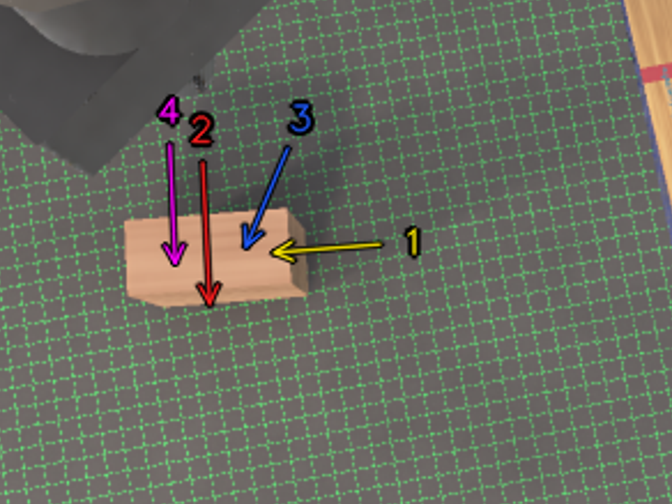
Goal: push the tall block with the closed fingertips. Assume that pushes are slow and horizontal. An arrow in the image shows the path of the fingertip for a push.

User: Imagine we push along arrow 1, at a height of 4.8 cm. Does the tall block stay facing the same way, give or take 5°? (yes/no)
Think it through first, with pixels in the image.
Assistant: The push goes from (380, 244) to (274, 252).
In the image, it goes mostly left.
The center of mass is at (221, 260). Projected to the push's height, it's at (214, 256).
The push's line passes through the center of mass.
Pushing left, through the center of mass, slides it with almost no turn.
Answer: yes
